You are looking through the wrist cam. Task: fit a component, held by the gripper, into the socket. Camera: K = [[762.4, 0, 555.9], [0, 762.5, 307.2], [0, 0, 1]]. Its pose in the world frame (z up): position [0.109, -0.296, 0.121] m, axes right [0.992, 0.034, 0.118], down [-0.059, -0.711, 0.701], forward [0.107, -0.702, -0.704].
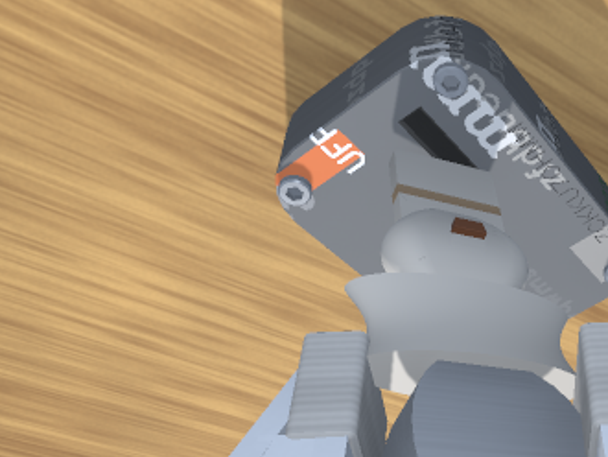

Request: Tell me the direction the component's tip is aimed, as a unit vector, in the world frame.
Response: [-0.09, 0.11, -0.99]
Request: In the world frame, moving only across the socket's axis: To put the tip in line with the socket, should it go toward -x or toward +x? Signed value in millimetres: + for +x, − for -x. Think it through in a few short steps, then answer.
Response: Move to the right ≈ 1.1 mm, along [1.00, -0.05, 0.00]
Move further from the camera ≈ -1.3 mm, along [-0.05, -1.00, 0.00]
x: 1.1 × 1.0 + -1.3 × -0.05 = 1.2 mm
Answer: 1.2
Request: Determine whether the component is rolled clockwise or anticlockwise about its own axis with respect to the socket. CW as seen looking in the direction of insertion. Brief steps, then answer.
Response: Across its tip, its midline runs from [393, 153] to [485, 177]
Matched to the socket, that would run from [408, 136] to [470, 192]
So it's rolled about 30° anticlockwise
Answer: anticlockwise
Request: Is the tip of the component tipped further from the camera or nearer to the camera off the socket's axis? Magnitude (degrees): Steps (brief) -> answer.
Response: Tip at [441, 166]
50 mm back along its center line: [485, 433]
If it were straight, that would be at [446, 410]
The difference has a component of 28.0 px further from the camera
At about 5.09 px/mm, that's 28.0 / 5.09 = 5.5 mm
Its back end leans asin(5.5 / 50) = 6° that way, so its tip points nearer to the camera
Answer: nearer, 6°
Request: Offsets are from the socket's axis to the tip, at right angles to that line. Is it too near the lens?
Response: No
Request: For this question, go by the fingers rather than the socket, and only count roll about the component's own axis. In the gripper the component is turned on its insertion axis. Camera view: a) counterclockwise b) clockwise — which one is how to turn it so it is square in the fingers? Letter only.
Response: a
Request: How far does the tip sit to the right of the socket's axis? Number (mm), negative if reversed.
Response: -1.1
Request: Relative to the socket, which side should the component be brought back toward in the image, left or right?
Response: Right
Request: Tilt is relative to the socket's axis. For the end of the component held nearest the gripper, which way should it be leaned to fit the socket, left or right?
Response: left
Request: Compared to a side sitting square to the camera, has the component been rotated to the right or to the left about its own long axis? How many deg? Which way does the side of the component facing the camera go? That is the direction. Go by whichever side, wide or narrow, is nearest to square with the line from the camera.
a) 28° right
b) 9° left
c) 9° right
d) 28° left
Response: a
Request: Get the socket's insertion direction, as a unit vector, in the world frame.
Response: [0.00, 0.00, -1.00]
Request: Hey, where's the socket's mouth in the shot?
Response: [447, 154]
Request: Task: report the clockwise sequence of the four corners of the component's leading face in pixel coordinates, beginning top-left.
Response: [396, 147], [488, 171], [482, 182], [391, 159]
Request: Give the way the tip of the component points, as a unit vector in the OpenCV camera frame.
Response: [-0.20, -0.77, 0.61]
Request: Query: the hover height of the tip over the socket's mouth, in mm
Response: 1.3 mm
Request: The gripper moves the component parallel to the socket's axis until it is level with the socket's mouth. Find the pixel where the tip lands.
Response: [441, 161]
